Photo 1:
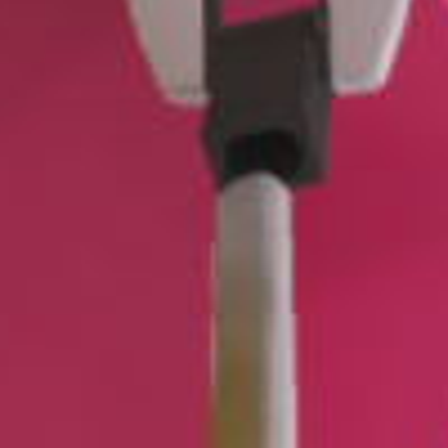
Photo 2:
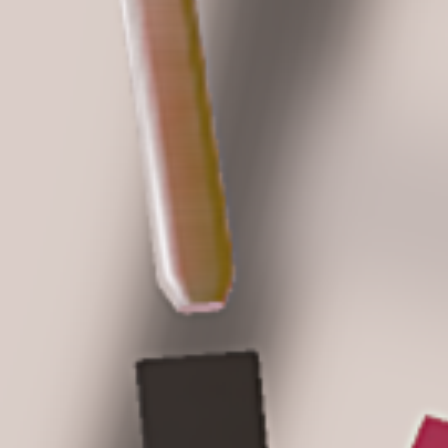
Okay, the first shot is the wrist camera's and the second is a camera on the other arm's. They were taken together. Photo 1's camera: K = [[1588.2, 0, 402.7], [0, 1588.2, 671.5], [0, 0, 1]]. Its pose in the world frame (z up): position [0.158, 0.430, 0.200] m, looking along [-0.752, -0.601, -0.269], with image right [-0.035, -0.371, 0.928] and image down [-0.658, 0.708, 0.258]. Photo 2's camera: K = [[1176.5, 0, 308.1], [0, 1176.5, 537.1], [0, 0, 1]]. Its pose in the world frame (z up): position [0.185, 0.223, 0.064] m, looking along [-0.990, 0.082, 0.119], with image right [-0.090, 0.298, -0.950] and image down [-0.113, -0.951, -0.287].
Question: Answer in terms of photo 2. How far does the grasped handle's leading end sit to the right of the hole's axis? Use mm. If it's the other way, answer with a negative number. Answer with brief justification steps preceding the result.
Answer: Leading end at [201, 307], hole at [196, 361]
Gap along the axis ≈ 7.0 mm
Pushed straight in, it lands at [206, 361]
Its miss has a component of 10.2 px to the right
Scale that way ≈ 7.74 px/mm
Offset = 10.2 / 7.74 = 1.3 mm
Answer: 1.3

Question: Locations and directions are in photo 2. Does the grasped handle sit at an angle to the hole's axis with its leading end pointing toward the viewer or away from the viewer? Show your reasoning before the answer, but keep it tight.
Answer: Leading end at [201, 307]
30 mm back along its center line: [170, 88]
If it were straight, that would be at [178, 76]
The difference has a component of 9.6 px away from the viewer
At about 2.92 px/mm, that's 9.6 / 2.92 = 3.3 mm
Its tail end leans asin(3.3 / 30) = 6° that way, so its leading end points toward the viewer
Answer: toward

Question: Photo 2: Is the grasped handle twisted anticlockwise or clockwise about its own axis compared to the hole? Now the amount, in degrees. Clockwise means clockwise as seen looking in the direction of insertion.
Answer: 7° anticlockwise

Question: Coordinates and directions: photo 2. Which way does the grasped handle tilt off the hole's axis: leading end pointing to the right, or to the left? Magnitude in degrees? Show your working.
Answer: Leading end at [201, 307]
30 mm back along its center line: [170, 88]
If it were straight, that would be at [178, 76]
The difference has a component of 9.2 px to the left
At about 7.66 px/mm, that's 9.2 / 7.66 = 1.2 mm
Its tail end leans asin(1.2 / 30) = 2° that way, so its leading end points to the right
Answer: 2° right

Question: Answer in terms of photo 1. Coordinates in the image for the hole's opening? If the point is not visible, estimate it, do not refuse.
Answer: [262, 158]

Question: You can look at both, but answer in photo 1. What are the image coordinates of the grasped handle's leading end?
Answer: [251, 187]

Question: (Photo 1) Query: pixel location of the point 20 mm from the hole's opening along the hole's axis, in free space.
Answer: [253, 222]

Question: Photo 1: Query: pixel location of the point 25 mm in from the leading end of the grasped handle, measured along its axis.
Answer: [251, 290]

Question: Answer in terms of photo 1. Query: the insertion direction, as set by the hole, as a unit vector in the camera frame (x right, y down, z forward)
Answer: [0.00, -0.66, 0.75]

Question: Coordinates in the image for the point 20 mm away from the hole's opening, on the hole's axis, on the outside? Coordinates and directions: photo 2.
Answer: [180, 206]

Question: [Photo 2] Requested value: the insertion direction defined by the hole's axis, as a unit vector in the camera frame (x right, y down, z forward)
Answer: [0.10, 1.00, 0.01]

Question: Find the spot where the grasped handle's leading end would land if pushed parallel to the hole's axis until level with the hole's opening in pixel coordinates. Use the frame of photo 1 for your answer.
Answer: [255, 166]

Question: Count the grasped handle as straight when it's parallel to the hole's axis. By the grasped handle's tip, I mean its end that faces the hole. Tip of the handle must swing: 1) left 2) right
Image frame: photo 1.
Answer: 2

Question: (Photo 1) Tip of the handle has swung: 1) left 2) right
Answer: 1

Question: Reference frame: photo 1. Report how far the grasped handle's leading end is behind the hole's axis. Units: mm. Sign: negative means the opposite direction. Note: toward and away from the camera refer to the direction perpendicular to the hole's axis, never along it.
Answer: 1.3

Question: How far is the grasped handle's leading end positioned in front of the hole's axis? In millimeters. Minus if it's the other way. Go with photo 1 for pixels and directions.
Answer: -1.3
